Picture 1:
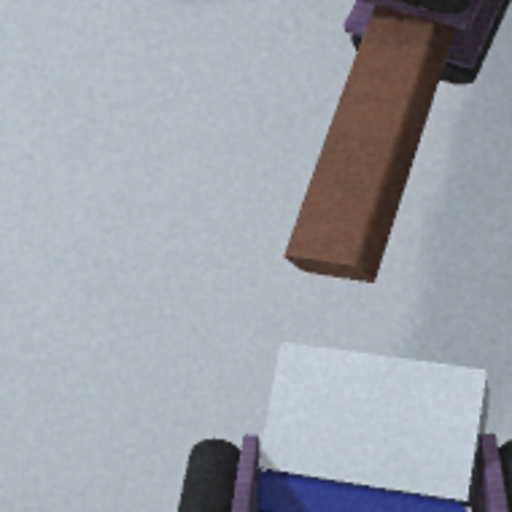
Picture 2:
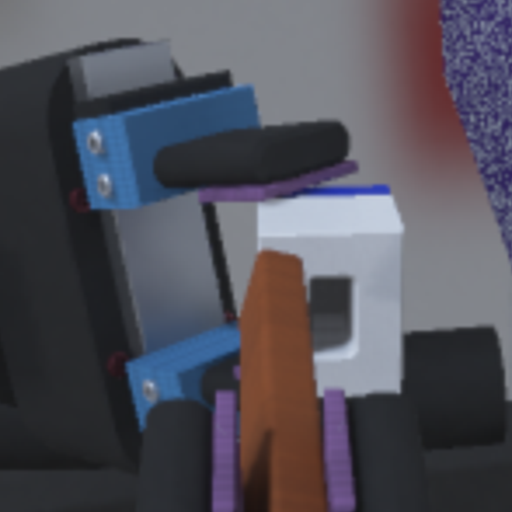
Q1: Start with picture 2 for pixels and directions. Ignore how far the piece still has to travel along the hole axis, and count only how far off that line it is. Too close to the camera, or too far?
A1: Too close.
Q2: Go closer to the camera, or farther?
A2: Farther.
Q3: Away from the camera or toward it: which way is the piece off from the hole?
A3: toward
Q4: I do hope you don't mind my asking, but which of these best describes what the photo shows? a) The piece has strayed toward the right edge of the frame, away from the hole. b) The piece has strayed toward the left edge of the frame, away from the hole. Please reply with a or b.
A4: b
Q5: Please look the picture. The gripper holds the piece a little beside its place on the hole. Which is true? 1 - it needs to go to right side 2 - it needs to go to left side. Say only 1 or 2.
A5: 1
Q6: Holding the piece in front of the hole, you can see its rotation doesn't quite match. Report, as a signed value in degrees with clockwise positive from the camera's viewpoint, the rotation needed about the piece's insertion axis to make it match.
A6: -16 degrees
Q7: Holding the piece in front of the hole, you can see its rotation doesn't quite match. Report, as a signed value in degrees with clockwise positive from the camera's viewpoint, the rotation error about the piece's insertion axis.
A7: +16 degrees
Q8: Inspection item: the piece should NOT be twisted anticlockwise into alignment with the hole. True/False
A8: False
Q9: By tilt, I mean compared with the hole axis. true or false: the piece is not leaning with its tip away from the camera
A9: true
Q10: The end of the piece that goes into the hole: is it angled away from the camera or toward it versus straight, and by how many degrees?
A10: Toward the camera, 7°
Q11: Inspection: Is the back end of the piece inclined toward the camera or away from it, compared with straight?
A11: The back end is inclined 7° away from the camera.
